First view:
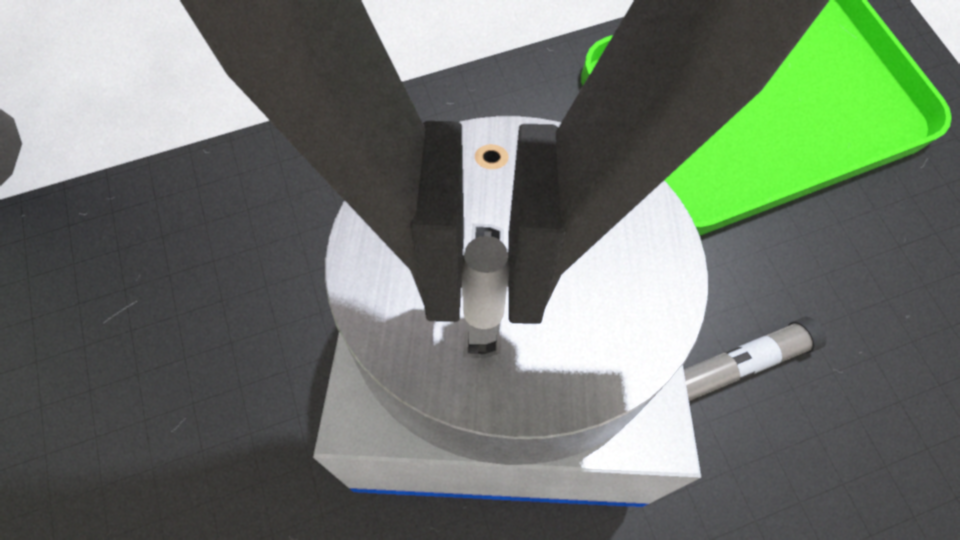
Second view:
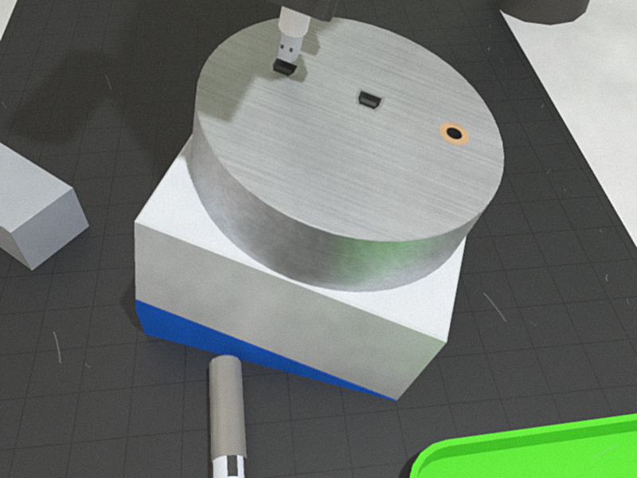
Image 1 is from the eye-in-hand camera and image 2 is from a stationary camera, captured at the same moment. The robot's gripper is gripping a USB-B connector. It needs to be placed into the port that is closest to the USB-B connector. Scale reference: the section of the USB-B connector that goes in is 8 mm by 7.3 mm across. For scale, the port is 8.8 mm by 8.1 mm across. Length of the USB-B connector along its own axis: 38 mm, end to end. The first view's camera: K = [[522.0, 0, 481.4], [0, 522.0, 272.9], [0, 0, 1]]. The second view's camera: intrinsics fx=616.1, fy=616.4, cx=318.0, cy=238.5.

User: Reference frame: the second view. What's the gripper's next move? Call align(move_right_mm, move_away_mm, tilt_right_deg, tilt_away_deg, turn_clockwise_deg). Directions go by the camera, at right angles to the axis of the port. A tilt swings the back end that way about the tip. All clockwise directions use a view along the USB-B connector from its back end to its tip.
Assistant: align(0.0, 0.0, 0, 0, 1)
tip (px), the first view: (482, 331)
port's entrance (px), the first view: (482, 339)
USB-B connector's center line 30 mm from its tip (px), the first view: (485, 273)
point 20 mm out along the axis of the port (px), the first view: (483, 306)
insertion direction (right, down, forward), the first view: [-0.02, 0.52, 0.85]
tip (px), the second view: (286, 55)
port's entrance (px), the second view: (283, 67)
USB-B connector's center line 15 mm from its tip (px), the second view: (294, 21)
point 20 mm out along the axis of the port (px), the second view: (293, 23)
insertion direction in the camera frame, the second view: [-0.22, 0.58, 0.78]
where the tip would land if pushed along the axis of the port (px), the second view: (283, 67)
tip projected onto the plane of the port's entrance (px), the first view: (482, 339)
